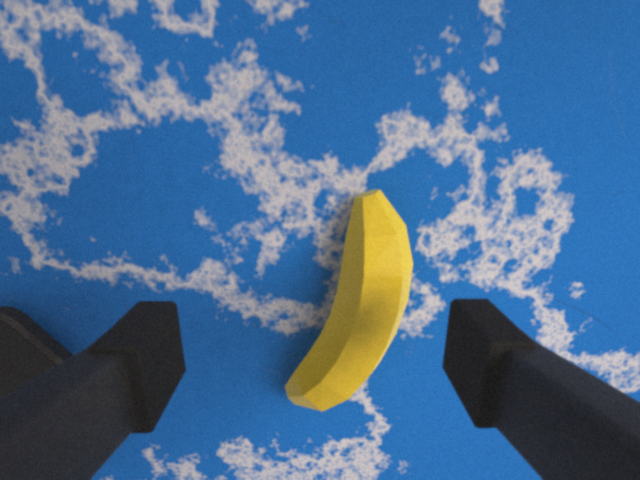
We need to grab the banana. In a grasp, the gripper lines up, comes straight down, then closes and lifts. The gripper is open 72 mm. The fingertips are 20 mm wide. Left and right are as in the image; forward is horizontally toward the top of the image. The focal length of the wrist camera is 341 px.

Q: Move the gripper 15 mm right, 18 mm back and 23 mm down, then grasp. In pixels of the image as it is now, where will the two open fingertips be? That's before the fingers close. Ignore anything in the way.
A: (254, 342) and (456, 340)

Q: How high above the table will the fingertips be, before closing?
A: 24 mm

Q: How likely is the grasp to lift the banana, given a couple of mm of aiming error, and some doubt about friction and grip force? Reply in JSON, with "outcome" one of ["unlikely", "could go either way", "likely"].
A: {"outcome": "unlikely"}

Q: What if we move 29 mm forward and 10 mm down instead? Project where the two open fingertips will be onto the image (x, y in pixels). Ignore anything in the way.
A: (183, 223) and (443, 222)

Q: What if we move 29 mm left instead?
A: (73, 338) and (339, 336)
